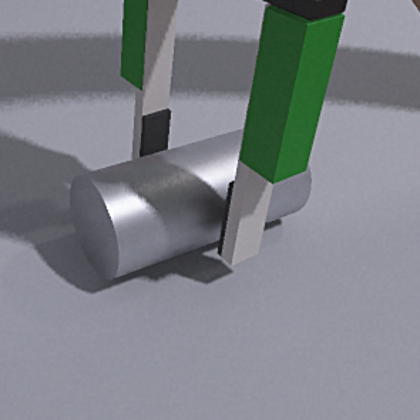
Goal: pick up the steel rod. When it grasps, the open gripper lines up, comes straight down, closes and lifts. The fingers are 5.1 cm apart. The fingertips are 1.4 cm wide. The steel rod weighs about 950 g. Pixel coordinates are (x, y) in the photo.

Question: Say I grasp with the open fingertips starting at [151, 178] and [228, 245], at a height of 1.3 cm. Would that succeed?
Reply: Yes
